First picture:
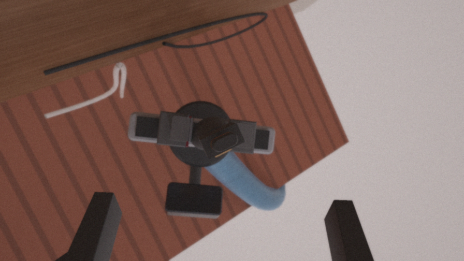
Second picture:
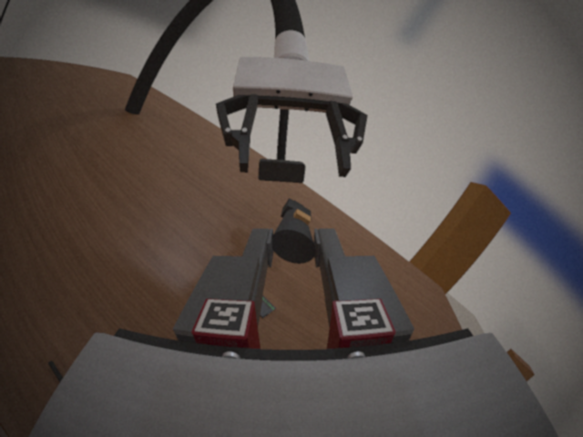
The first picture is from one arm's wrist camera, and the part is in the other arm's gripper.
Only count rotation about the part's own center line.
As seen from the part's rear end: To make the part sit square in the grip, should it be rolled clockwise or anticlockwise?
Anticlockwise
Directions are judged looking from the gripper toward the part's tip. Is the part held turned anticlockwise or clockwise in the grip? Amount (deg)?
Clockwise, 31.6°
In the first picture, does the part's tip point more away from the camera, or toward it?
Toward
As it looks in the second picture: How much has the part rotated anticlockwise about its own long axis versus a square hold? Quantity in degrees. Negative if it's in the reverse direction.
-31.6
